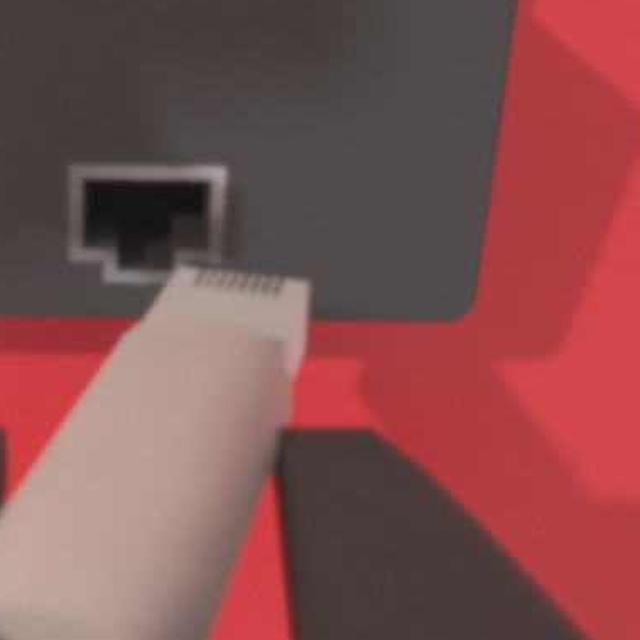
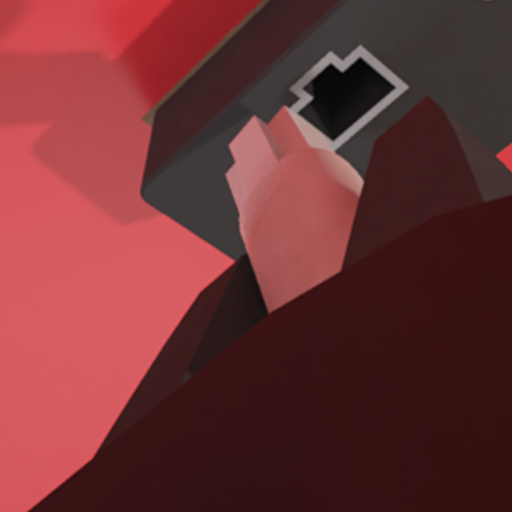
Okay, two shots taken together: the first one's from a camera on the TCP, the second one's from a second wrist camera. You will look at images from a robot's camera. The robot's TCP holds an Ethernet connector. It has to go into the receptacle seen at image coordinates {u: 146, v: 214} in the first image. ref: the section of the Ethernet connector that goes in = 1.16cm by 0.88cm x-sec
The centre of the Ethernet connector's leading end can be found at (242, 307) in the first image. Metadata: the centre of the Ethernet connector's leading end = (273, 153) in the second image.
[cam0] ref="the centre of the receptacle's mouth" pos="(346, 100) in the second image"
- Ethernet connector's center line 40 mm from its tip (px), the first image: (104, 575)
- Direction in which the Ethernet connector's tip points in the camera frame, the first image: [0.28, -0.39, 0.88]
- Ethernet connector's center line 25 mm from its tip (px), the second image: (322, 248)
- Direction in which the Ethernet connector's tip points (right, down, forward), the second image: [-0.25, -0.33, 0.91]
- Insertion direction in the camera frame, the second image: [-0.06, -0.53, 0.85]
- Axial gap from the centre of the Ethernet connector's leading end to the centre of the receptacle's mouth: 8.6 mm
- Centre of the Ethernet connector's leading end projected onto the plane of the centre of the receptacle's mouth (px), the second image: (273, 116)
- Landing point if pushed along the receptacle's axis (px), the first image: (235, 269)

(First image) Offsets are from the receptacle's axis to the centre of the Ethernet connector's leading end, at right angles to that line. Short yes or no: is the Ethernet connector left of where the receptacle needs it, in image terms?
No

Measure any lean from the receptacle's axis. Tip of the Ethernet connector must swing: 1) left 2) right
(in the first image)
1

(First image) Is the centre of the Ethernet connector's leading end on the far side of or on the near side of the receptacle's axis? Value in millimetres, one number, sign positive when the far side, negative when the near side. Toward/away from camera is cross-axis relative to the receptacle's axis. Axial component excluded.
6.6

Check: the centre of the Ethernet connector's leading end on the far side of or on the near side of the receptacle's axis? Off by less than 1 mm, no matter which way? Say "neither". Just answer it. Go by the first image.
Far side

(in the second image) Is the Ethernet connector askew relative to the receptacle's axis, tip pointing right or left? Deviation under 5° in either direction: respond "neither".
Left
